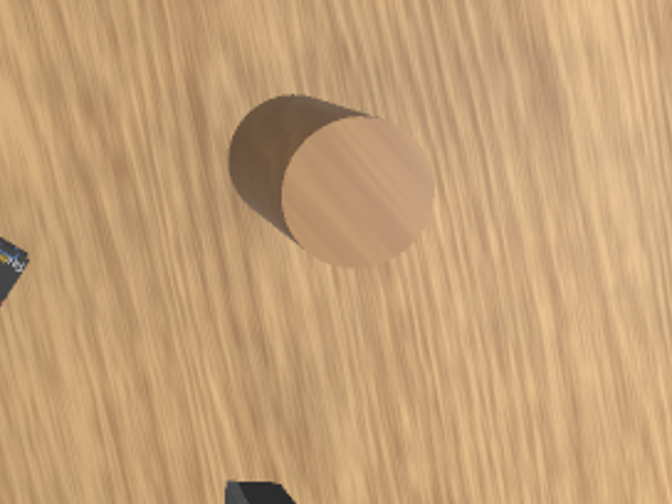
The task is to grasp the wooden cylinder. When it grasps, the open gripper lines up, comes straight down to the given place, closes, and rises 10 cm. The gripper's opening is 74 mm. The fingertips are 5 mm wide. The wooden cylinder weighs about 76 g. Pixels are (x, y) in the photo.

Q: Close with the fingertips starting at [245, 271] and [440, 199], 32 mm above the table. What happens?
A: It slips out as the fingers close.
